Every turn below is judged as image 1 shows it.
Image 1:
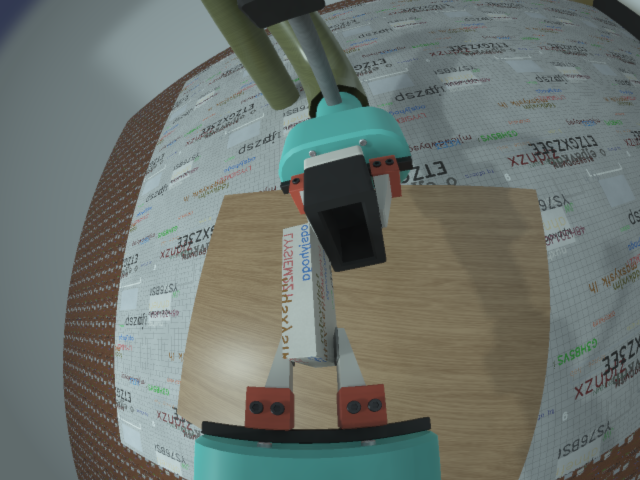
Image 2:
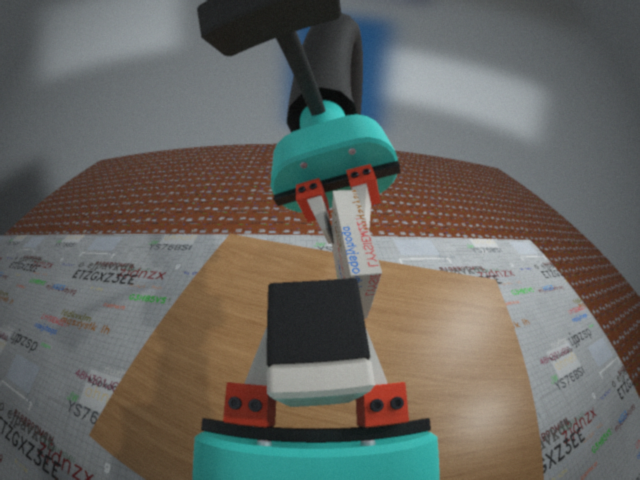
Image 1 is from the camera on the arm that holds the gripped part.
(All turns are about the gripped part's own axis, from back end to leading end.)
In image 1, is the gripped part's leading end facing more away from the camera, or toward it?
Away

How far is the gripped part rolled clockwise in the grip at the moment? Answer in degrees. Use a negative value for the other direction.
-17
